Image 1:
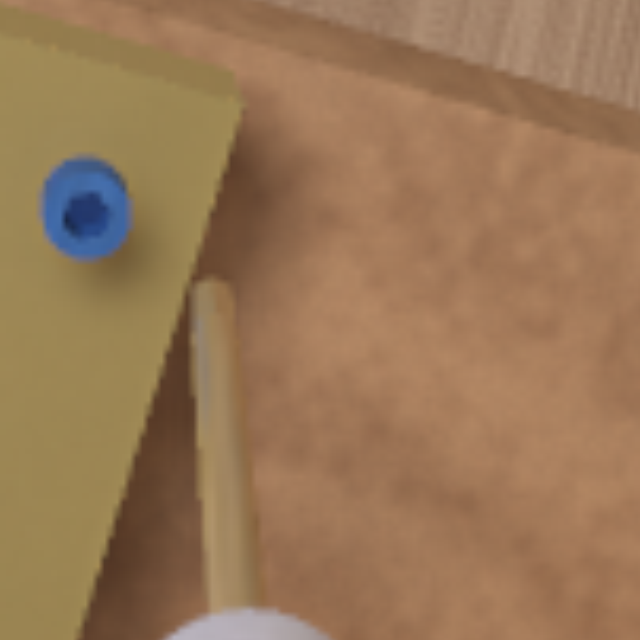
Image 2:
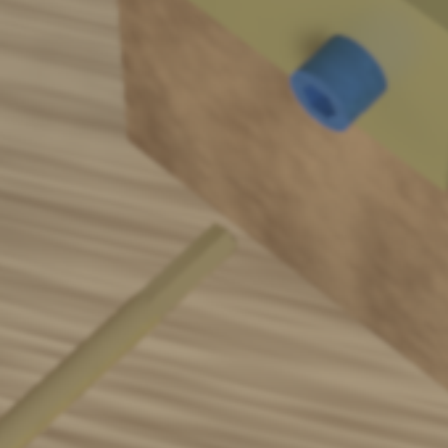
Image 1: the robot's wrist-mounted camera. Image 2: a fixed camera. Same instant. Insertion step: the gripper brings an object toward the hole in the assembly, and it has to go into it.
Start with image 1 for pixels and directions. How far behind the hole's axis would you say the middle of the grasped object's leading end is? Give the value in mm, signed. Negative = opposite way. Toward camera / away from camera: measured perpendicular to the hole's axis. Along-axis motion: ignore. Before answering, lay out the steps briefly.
Image 1: tip at [211, 297], hole at [87, 216]
Image 2: tip at [225, 236], hole at [319, 101]
Let g be the gap along the axis, d the offset away from image 1's camera, and s the offset to the right in image 1
s ≈ 7.8 mm
In image 1 it looks 7.0 mm out along the axis: 0.25 g + 0.97 d - 0.05 s = 7.0
In image 2 it looks 13.8 mm out along the axis: 0.91 g + 0.32 d + 0.27 s = 13.8
Solving: g = 11.2 mm, d = 4.7 mm
Answer: 4.7
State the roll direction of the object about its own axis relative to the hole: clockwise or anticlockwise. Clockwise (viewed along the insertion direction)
Anticlockwise
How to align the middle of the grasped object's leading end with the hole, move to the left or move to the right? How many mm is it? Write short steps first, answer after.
Tip at [211, 297], hole at [87, 216]
Gap along the axis ≈ 11.2 mm
Pushed straight in, it lands at [201, 256]
Its miss has a component of 104.5 px to the right
Scale that way ≈ 13.4 px/mm
Offset = 104.5 / 13.4 = 7.8 mm
Answer: Left, 7.8 mm
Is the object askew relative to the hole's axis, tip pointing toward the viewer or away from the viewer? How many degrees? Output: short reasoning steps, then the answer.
Tip at [211, 297]
50 mm back along its center line: [230, 524]
If it were straight, that would be at [269, 533]
The difference has a component of 15.9 px toward the viewer
At about 16.38 px/mm, that's 15.9 / 16.38 = 1.0 mm
Its rear end leans asin(1.0 / 50) = 1° that way, so its tip points away from the viewer
Answer: Away, 1°
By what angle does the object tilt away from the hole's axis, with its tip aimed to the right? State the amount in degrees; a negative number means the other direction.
2
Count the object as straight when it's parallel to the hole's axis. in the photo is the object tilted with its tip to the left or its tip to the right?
right
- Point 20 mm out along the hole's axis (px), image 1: [97, 289]
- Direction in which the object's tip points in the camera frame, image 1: [0.00, -0.18, 0.98]
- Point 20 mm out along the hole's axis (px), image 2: [158, 255]
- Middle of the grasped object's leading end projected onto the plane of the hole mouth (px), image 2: [311, 153]
